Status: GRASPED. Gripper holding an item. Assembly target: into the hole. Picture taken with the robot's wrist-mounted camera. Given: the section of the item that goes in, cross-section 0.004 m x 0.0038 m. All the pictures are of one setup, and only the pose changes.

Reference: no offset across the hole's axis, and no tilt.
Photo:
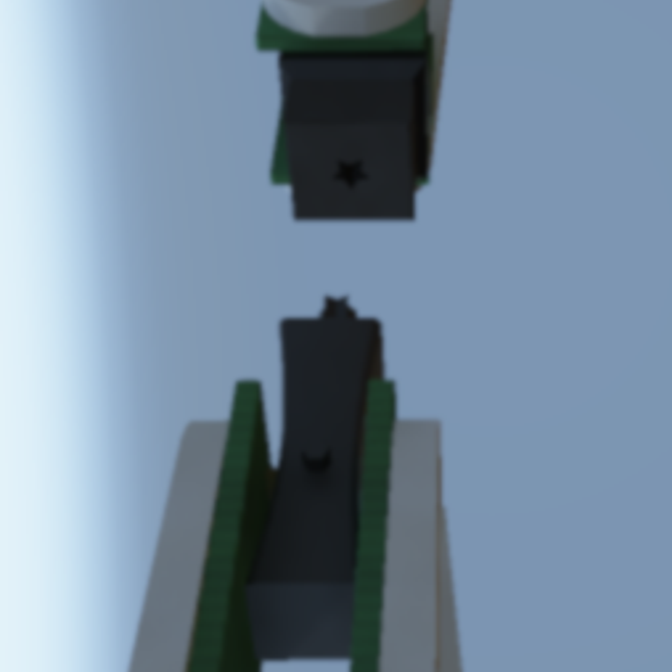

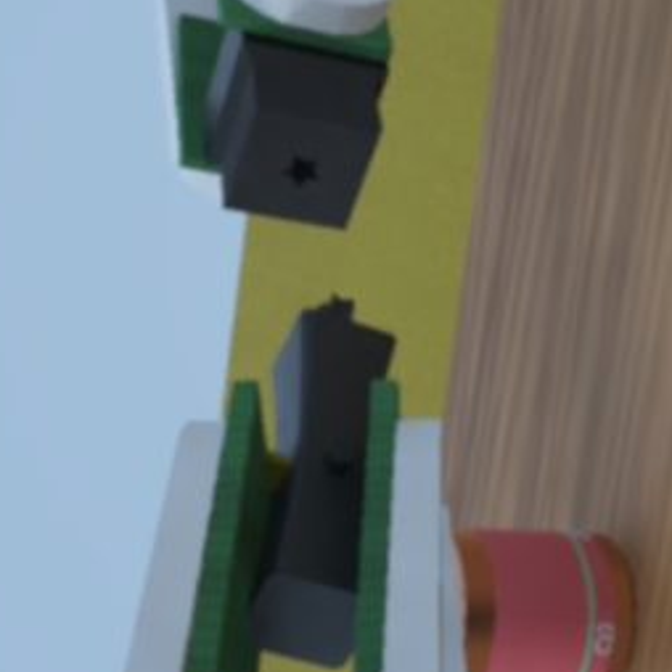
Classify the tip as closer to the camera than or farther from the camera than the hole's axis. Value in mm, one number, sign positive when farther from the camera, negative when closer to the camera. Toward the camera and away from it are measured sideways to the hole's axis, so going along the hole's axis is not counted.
4.8
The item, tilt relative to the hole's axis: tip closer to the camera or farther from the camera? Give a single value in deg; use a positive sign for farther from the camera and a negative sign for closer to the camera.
-0.5
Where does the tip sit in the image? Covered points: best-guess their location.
[337, 306]
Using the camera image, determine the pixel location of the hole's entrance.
[302, 171]
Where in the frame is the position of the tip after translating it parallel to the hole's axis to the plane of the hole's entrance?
[324, 202]

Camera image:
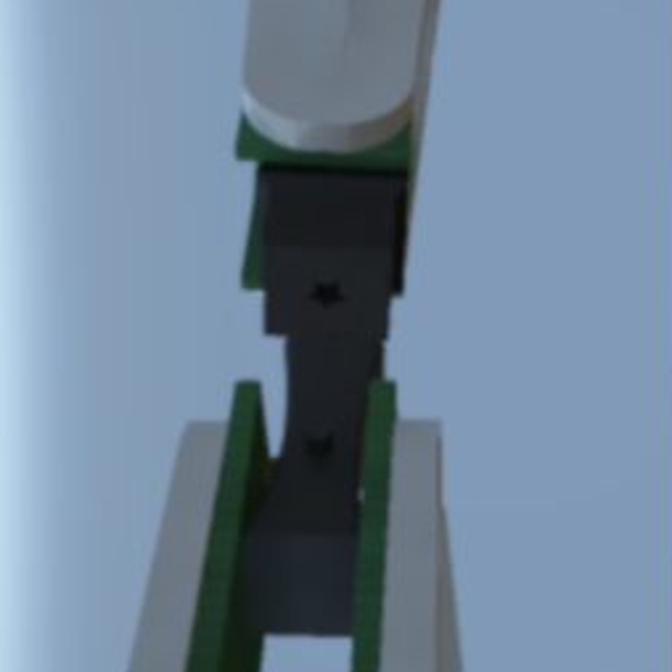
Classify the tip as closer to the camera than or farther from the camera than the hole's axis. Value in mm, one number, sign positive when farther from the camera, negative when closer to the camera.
-3.0
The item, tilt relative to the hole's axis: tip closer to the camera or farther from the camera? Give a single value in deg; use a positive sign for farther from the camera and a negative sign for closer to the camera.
14.0
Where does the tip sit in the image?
[339, 345]
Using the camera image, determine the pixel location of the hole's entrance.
[326, 294]
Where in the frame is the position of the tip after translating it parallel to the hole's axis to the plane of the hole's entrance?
[346, 276]

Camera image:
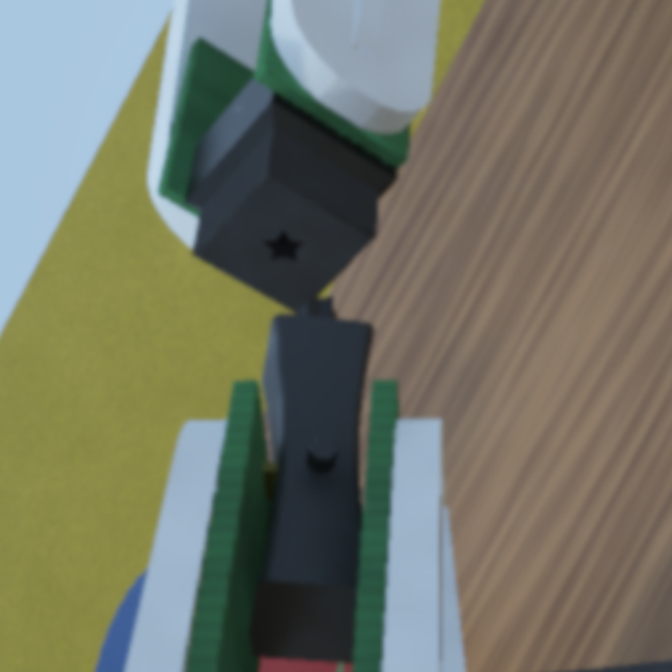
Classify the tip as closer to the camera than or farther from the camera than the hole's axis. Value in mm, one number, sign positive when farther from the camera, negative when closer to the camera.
-0.8
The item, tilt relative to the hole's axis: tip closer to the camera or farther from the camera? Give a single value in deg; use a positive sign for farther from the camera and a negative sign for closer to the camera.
-1.2
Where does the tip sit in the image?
[318, 305]
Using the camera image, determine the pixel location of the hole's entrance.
[283, 247]
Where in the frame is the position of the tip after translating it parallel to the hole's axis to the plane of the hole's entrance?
[324, 246]

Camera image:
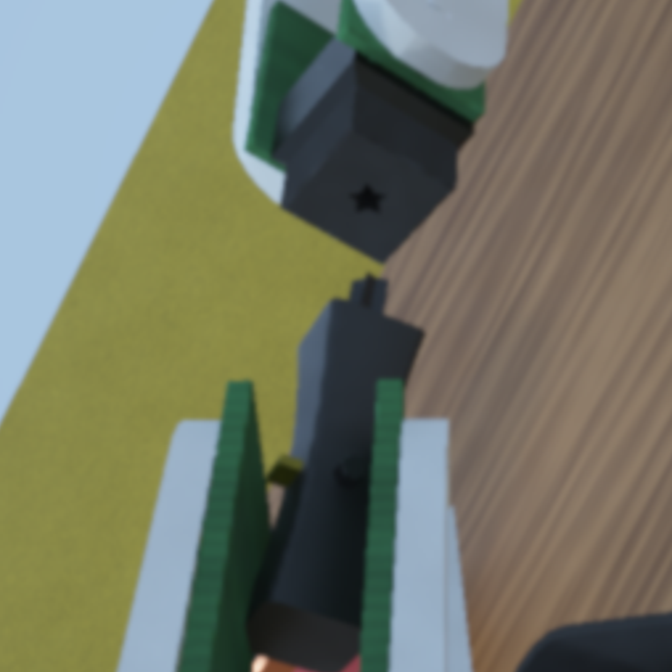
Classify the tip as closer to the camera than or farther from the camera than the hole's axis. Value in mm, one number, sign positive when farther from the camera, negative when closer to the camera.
-4.2
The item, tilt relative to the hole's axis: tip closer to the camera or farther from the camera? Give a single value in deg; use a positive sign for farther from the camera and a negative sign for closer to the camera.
-10.0
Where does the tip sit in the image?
[372, 283]
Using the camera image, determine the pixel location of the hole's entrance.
[367, 199]
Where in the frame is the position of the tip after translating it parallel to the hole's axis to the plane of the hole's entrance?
[380, 171]

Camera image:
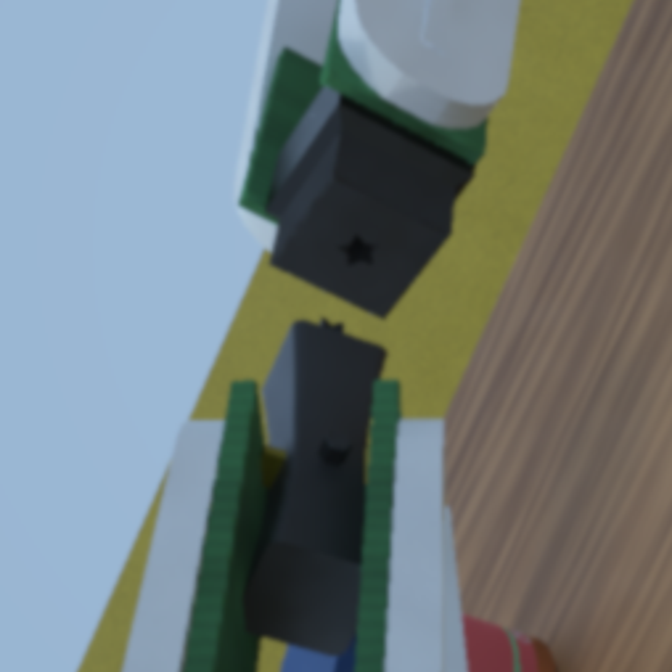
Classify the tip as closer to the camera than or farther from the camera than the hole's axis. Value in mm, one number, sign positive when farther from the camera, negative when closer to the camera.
5.5
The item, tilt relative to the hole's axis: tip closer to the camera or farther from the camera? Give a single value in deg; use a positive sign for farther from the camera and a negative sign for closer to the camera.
8.0
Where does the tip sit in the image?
[327, 331]
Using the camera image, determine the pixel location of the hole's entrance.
[359, 251]
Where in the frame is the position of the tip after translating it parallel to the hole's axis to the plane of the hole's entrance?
[335, 286]

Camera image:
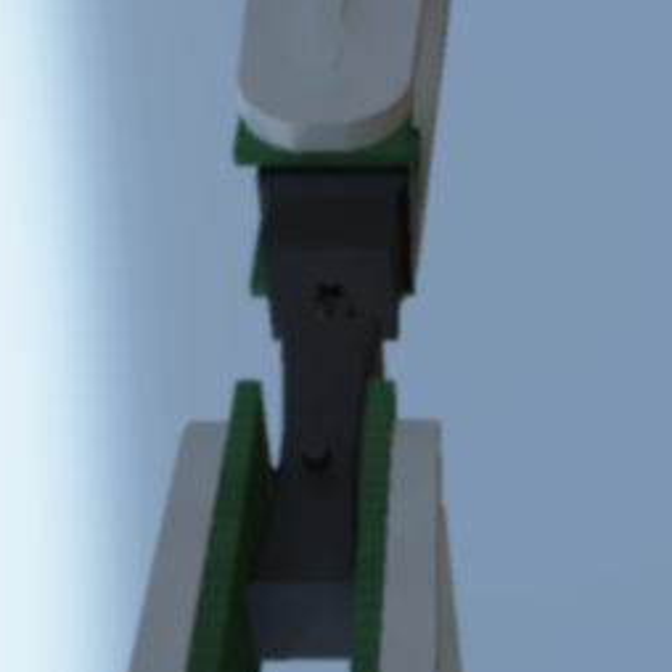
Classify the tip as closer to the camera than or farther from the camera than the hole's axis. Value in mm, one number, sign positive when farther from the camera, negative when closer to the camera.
-6.5
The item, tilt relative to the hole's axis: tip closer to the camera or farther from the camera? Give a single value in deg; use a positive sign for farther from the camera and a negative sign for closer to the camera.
0.0
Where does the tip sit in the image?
[337, 306]
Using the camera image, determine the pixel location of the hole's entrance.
[331, 295]
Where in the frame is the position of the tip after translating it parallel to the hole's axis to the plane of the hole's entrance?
[343, 252]

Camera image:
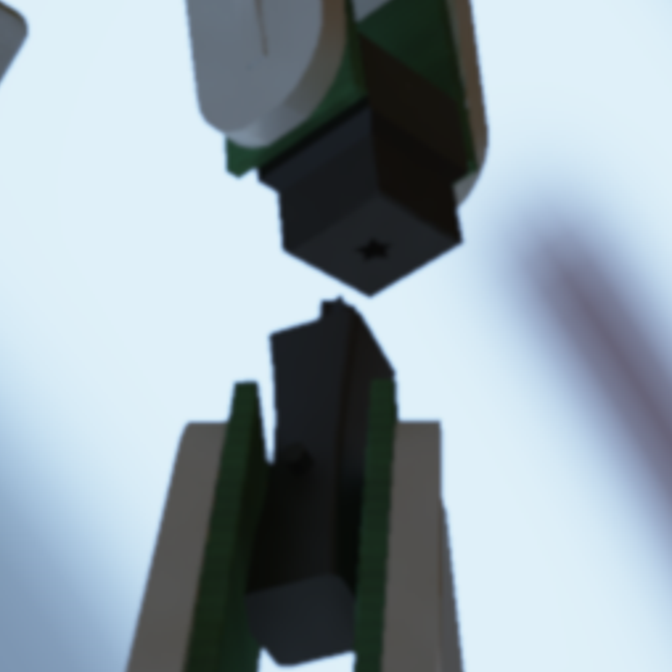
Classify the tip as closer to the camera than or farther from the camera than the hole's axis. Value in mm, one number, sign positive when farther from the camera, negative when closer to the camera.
-5.8
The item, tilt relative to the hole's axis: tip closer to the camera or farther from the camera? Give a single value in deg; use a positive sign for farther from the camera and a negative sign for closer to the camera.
14.7
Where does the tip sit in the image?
[337, 306]
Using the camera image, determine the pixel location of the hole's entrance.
[374, 250]
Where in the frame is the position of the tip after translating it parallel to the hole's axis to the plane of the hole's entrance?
[328, 225]
